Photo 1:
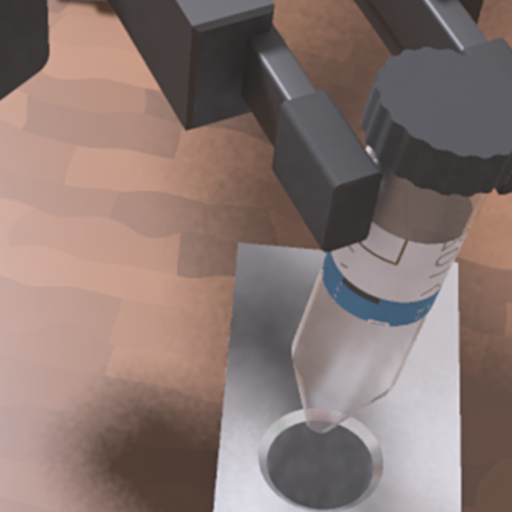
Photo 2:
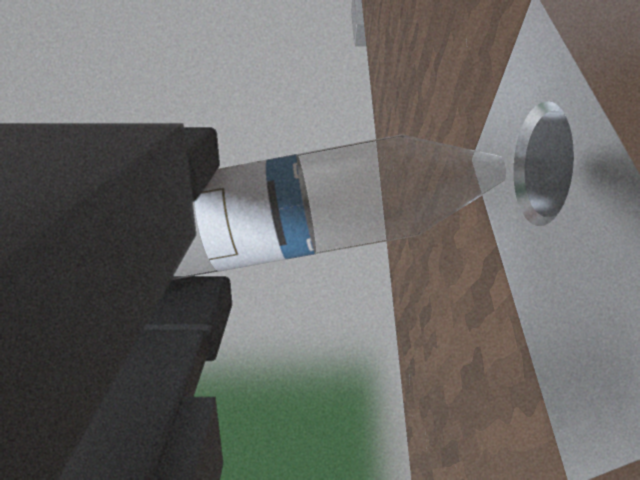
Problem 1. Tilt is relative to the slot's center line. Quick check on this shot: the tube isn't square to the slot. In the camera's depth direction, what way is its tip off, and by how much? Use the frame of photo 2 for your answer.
Toward the camera, 3°
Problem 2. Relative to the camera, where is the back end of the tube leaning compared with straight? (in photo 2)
Away from the camera
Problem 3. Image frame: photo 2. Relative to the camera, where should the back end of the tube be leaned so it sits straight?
Toward the camera
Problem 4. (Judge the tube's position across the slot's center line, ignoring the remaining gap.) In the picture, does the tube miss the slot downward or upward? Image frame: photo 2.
It misses downward in the picture.
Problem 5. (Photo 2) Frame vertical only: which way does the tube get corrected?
Toward the top
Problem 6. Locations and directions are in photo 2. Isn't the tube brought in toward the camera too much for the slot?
Yes
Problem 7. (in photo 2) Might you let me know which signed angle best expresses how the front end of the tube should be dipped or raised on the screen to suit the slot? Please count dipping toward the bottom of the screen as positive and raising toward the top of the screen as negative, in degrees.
+10°
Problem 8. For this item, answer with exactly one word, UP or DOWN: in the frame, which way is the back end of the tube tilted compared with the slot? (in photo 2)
DOWN
